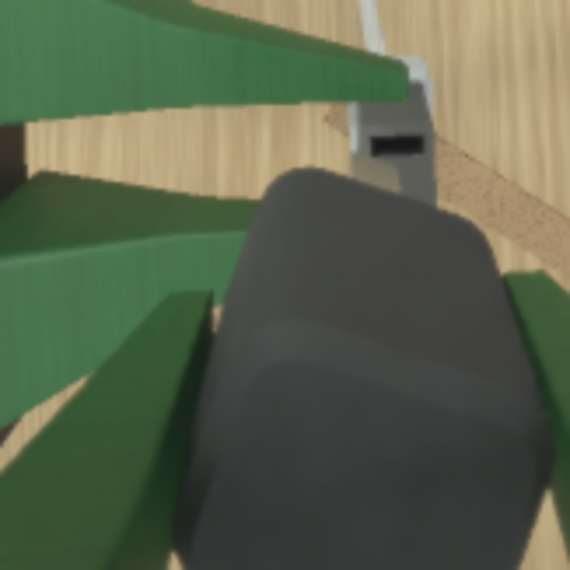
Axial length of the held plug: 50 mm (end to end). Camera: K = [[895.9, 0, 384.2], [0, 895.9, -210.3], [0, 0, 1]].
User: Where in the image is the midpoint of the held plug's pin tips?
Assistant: (355,208)
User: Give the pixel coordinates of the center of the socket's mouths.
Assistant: (398,191)
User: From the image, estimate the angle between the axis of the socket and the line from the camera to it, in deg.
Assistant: 24 deg
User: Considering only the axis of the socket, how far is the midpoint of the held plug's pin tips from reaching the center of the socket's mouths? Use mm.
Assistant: 4.7 mm
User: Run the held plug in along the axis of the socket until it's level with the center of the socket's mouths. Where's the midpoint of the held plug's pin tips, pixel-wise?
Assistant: (355,192)
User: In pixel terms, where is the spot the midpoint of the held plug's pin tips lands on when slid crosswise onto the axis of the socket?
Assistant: (401,207)
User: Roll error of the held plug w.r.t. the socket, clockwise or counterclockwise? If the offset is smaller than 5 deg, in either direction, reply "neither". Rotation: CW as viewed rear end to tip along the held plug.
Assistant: Clockwise
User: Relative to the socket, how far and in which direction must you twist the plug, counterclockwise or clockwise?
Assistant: Twist it 22° counterclockwise.
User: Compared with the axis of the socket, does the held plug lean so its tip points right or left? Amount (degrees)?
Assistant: 0 deg
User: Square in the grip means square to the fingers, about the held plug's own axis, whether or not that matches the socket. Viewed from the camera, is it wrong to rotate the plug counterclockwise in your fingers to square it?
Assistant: No
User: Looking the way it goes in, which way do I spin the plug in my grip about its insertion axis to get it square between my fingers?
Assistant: Counterclockwise
